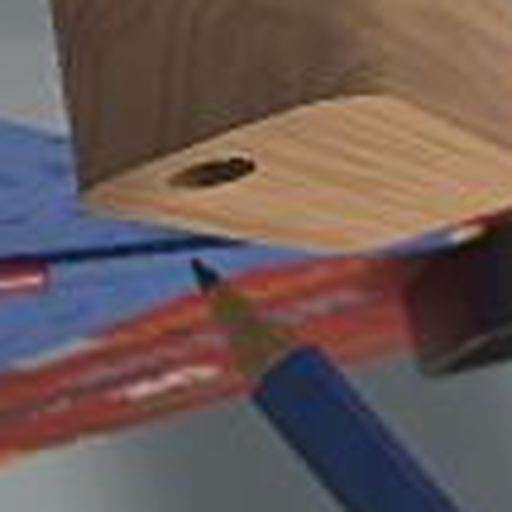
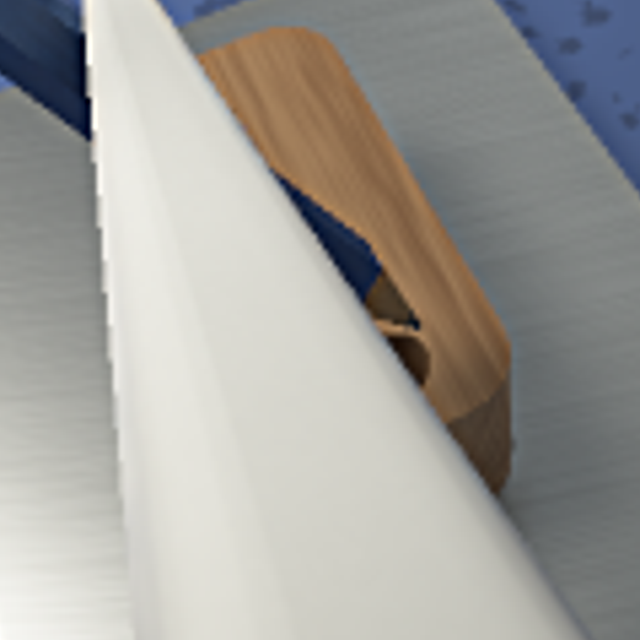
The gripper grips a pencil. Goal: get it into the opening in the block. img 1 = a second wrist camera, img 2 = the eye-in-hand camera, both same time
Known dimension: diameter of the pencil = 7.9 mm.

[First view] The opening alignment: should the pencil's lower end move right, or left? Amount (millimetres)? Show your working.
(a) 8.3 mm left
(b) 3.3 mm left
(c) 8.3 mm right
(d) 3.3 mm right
Leading end at (191, 260), opening at (211, 174)
Gap along the axis ≈ 7.5 mm
Pushed straight in, it lands at (177, 183)
Its miss has a component of 35.4 px left
Scale that way ≈ 10.57 px/mm
Offset = 35.4 / 10.57 = 3.3 mm
So: d
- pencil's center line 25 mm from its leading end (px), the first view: (363, 466)
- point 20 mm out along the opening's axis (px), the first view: (254, 383)
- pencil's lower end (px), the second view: (418, 326)
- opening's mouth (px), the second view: (391, 365)
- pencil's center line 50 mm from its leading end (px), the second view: (112, 100)
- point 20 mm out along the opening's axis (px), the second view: (376, 265)
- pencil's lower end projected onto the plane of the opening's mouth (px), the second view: (422, 361)
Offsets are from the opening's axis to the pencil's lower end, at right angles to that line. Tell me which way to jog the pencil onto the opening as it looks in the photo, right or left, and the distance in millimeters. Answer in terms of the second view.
Left, 3.4 millimeters
